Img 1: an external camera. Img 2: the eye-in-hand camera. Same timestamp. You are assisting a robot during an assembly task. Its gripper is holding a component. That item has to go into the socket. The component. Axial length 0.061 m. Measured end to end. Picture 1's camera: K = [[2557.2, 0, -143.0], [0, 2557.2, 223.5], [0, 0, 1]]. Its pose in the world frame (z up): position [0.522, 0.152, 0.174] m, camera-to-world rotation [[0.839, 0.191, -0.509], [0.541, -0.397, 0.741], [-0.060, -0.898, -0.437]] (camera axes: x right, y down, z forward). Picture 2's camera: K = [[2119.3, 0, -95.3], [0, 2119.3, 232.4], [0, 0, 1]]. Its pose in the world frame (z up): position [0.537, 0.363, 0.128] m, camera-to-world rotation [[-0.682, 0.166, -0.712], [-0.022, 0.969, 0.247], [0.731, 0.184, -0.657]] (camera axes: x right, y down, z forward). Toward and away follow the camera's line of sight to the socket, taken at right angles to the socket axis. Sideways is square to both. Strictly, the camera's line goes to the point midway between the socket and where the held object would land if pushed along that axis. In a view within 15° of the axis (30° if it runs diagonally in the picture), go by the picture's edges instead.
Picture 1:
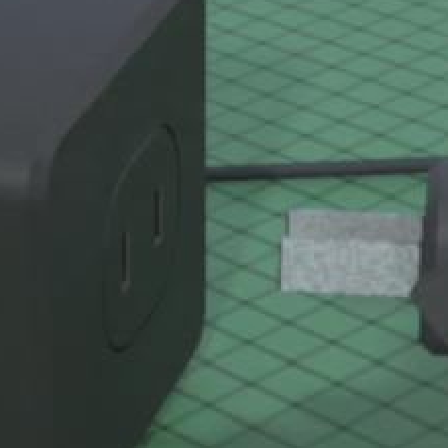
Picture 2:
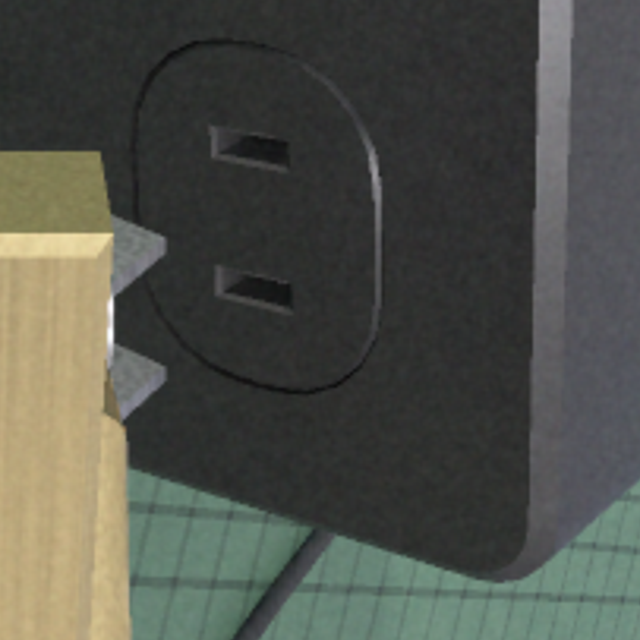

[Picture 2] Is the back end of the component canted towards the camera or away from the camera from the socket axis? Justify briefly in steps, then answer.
If it were straight, the component would be seen about 44° from end-on
It's seen about 51° from end-on
Its back end leans 51 - 44 = 7° away from the camera, so its tip points towards the camera
Answer: away
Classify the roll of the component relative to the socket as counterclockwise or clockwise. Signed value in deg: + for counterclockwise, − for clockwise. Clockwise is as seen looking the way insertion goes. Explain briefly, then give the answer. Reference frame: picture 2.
Across its tip, its midline runs from x=102, y=279 to x=167, y=308
Matched to the socket, that would run from x=102, y=285 to x=167, y=302
So it's rolled about 11° clockwise
Answer: -11
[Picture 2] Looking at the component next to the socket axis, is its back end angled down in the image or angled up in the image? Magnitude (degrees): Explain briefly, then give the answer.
Tip at x=134, y=294
10 mm back along its center line: x=56, y=361
If it were straight, that would be at x=54, y=339
The difference has a component of 20.7 px down in the image
At about 13.34 px/mm, that's 20.7 / 13.34 = 1.6 mm
Its back end leans asin(1.6 / 10) = 9° that way, so its tip points up in the image
Answer: 9 degrees down
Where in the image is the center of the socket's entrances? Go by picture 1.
x=142, y=237
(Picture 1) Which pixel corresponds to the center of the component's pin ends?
x=282, y=248
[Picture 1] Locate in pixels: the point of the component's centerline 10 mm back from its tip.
x=366, y=252
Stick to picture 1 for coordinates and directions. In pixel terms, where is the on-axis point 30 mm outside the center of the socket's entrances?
x=383, y=270
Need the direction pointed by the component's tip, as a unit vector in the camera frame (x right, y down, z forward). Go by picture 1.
[-0.97, -0.05, 0.22]
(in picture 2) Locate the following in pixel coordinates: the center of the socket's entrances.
x=251, y=220
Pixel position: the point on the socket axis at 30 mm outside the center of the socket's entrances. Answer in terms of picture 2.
x=23, y=346
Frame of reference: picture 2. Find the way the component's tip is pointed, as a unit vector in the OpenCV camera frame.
[0.65, -0.49, 0.58]
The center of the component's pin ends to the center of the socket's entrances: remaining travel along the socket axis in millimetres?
17.7 mm
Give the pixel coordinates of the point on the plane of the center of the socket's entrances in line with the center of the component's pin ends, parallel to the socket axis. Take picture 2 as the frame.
x=262, y=222
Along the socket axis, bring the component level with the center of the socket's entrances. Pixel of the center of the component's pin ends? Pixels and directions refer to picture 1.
x=142, y=230
